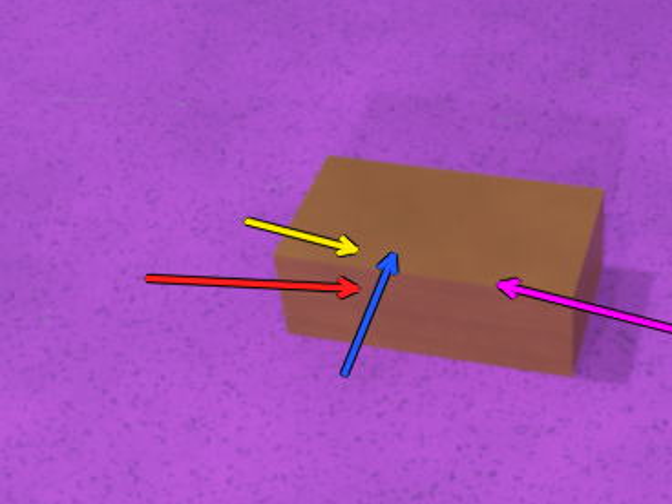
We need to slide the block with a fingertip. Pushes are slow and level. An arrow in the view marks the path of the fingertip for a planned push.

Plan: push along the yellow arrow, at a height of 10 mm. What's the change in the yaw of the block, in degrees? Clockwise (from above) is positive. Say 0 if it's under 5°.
0
